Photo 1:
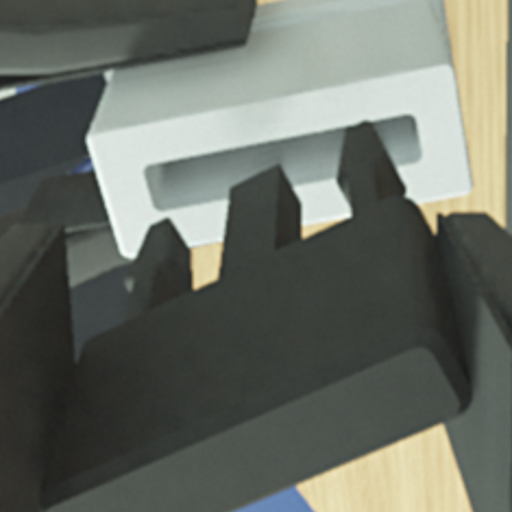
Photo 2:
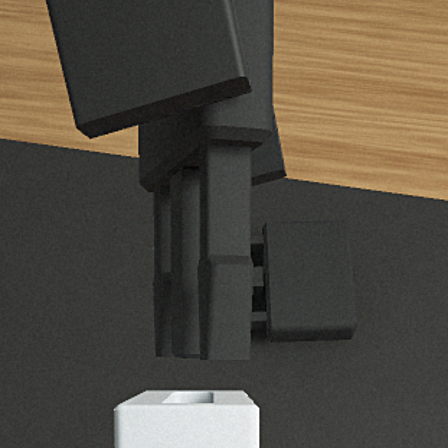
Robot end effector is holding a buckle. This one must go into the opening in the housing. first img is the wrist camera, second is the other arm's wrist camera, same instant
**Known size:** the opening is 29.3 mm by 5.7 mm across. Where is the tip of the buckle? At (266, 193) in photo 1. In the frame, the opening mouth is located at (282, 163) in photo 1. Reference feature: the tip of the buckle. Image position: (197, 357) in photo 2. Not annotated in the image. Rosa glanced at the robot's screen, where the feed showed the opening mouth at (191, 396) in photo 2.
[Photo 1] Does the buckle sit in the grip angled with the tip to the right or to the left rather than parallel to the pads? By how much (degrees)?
Right, 2 degrees
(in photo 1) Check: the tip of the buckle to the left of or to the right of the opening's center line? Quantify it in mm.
Left, 1.6 mm
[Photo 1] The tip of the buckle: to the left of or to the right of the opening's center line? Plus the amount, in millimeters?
Left, 1.6 mm
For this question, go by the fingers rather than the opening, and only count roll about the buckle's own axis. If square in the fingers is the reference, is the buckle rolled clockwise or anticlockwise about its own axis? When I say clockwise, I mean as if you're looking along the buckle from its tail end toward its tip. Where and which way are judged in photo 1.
Anticlockwise
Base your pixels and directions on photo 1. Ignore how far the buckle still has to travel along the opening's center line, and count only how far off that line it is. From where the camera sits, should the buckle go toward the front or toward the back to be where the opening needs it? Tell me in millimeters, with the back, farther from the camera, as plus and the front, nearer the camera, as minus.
-1.2 mm
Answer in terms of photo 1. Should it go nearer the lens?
Yes
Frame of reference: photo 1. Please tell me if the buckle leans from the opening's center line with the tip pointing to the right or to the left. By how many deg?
Right, 1 degree
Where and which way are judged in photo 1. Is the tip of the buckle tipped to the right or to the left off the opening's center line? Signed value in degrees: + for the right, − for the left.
1
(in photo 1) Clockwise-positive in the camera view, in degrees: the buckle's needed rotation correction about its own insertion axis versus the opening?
16°
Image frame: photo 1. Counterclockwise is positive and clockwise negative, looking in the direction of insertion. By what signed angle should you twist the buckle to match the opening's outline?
-16°
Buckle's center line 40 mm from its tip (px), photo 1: (249, 425)
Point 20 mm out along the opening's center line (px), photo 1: (281, 252)
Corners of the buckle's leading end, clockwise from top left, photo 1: (145, 226), (368, 116), (391, 159), (170, 265)
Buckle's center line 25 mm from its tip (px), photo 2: (196, 142)
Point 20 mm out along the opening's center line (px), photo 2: (190, 232)
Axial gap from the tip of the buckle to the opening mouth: 4.8 mm
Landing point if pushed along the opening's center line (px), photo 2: (197, 397)
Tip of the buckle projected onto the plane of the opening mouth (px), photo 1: (267, 173)
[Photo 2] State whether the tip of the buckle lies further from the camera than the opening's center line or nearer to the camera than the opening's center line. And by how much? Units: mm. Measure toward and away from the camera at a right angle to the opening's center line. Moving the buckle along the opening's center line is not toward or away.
Nearer, 1.8 mm
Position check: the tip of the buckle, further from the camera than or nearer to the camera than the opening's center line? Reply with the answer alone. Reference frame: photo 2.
Nearer
